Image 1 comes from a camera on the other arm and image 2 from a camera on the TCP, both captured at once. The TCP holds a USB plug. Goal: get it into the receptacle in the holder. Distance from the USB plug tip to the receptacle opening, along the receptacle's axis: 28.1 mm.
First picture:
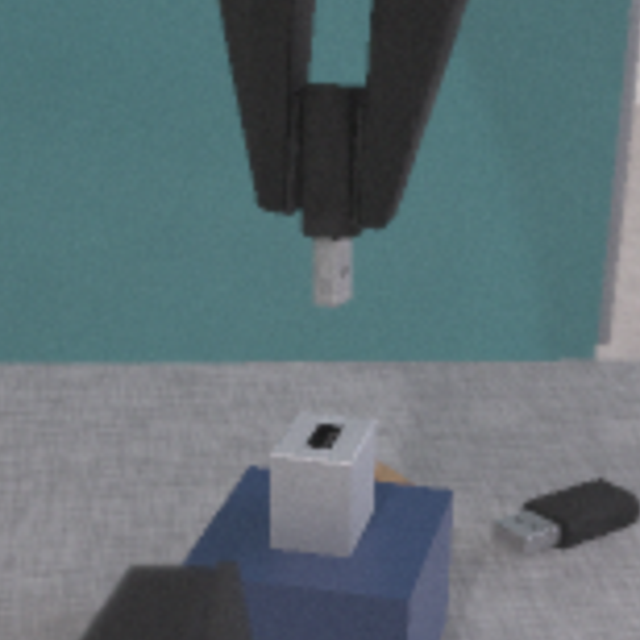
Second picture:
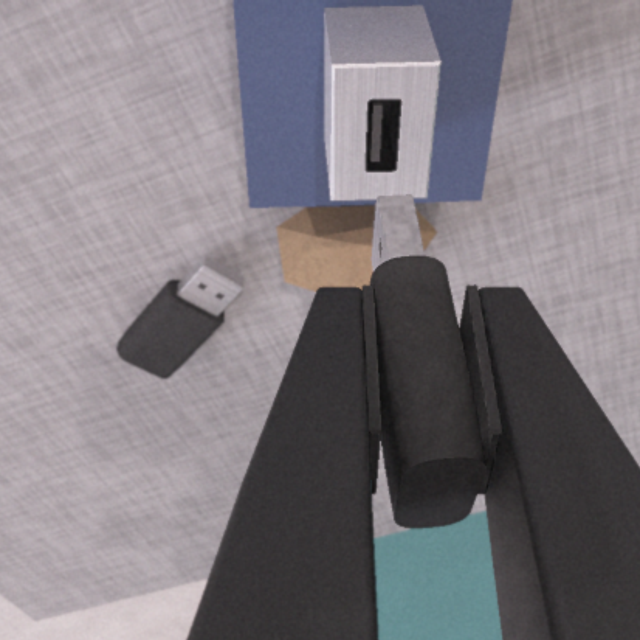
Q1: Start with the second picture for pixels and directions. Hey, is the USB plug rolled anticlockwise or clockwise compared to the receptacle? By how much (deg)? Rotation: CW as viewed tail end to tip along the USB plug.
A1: 0°

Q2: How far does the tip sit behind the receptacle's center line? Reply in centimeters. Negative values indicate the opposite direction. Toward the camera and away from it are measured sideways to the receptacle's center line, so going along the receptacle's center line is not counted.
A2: -0.4

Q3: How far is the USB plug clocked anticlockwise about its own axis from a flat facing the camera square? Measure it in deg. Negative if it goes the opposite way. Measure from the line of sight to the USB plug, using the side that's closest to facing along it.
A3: -11

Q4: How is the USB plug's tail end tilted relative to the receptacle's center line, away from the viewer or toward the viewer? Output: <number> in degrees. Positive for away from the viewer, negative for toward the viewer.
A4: 11

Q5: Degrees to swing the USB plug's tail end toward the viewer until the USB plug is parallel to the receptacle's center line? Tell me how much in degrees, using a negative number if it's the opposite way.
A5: 11
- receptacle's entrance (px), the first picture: x=324, y=436
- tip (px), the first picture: x=331, y=302
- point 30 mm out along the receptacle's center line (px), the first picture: x=325, y=285
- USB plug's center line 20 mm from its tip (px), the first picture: x=333, y=189
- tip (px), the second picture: x=390, y=227
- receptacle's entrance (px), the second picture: x=382, y=136
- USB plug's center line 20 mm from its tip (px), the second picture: x=413, y=355
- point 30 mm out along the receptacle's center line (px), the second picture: x=405, y=257
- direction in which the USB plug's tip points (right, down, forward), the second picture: [-0.09, -0.83, 0.55]
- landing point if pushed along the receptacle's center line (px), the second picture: x=371, y=116
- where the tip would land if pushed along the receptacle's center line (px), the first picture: x=330, y=443
